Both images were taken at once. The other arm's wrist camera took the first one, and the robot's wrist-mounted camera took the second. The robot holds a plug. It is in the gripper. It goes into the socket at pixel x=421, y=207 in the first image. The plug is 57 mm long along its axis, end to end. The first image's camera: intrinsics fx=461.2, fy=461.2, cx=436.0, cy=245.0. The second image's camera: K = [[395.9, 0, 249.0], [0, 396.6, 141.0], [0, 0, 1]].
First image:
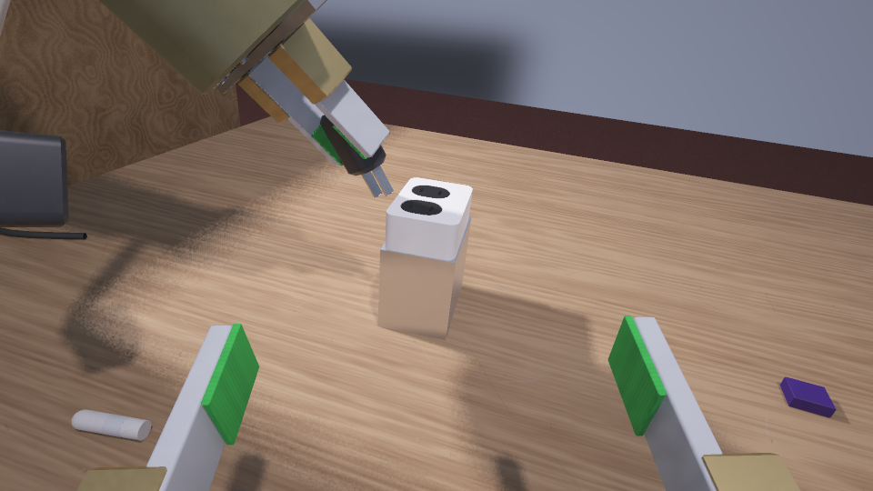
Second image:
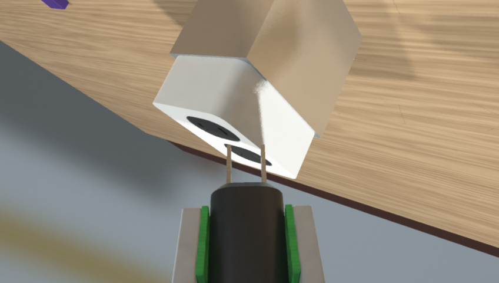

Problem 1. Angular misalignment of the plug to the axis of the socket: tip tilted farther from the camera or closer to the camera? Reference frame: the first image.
Closer

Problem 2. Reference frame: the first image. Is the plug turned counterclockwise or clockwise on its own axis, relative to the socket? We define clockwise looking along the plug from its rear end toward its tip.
Clockwise

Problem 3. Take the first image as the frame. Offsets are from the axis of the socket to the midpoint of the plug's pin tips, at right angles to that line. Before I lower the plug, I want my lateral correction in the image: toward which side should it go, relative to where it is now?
The right.

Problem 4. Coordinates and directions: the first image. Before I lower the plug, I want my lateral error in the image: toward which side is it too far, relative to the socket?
The left.

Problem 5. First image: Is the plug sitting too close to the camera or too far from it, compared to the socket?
Too far

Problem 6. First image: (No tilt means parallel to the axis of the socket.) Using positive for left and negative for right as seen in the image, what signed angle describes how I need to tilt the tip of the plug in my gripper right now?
31°

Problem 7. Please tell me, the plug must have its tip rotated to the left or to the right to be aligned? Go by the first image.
To the left.
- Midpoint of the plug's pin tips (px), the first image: [384, 194]
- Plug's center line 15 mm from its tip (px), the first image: [372, 173]
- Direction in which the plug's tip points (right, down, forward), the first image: [0.44, 0.82, 0.36]
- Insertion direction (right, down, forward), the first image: [-0.09, 0.87, 0.48]
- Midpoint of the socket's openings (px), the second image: [213, 129]
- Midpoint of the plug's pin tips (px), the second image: [245, 148]
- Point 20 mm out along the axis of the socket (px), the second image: [192, 171]
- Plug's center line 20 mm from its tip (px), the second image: [246, 196]
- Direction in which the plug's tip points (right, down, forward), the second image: [-0.02, -0.84, 0.54]
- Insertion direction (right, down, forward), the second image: [0.41, -0.89, 0.22]
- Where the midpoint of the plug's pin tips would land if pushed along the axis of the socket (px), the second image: [251, 136]
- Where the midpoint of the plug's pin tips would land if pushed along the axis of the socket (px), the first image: [383, 202]

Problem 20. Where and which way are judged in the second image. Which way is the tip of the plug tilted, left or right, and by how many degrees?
Left, 21 degrees

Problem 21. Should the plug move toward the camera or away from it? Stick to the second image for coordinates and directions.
away

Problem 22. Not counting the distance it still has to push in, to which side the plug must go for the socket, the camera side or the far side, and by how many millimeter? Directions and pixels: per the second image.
To the far side, 18 mm.
